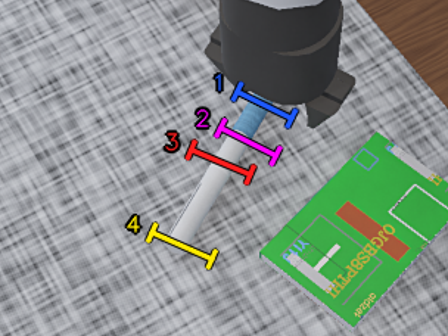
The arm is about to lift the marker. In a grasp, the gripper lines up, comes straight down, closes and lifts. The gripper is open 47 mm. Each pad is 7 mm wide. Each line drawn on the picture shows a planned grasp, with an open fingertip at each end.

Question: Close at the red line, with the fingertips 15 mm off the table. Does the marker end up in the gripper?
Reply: No
